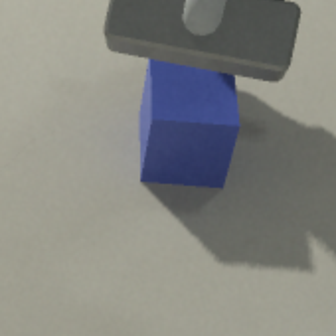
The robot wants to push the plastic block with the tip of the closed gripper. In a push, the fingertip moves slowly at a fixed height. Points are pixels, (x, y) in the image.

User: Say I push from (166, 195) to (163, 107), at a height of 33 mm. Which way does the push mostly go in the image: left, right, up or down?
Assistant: up

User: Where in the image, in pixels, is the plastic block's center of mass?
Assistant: (186, 118)

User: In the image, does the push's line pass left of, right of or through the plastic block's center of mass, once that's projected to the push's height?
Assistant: Left of it

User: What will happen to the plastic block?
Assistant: It slides, and turns clockwise by about 15° (seen from above).
